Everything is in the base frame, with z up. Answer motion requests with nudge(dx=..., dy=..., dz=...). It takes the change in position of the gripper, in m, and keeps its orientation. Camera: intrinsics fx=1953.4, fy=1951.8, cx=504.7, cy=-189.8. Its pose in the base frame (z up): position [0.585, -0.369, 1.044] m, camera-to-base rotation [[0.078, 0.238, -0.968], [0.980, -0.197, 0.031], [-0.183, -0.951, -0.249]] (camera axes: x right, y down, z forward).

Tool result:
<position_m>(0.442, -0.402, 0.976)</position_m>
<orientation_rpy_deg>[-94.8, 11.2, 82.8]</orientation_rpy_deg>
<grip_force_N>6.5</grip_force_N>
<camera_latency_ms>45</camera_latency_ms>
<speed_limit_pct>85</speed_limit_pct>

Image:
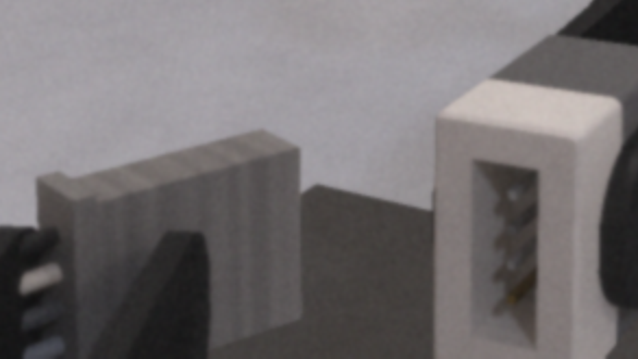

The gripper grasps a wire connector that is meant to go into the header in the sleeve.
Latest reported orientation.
[-94.8, 11.2, 82.8]
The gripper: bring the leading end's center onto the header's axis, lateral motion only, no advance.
nudge(dx=0.009, dy=0.017, dz=-0.003)
